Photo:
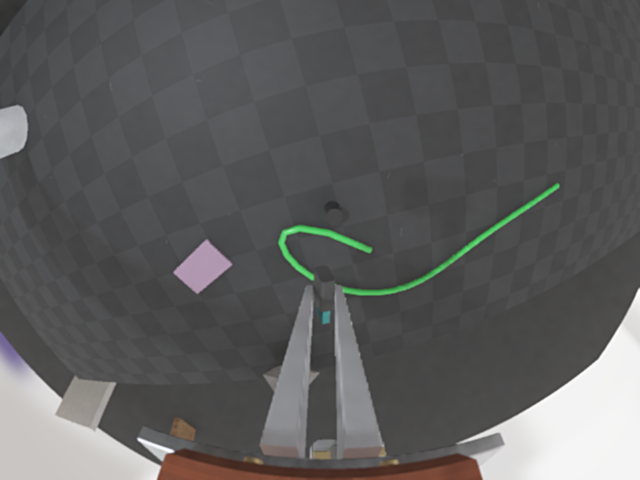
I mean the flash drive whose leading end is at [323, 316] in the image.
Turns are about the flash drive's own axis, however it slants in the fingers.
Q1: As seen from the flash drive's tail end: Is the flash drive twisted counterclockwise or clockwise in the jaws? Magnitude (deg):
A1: 18.8° counterclockwise
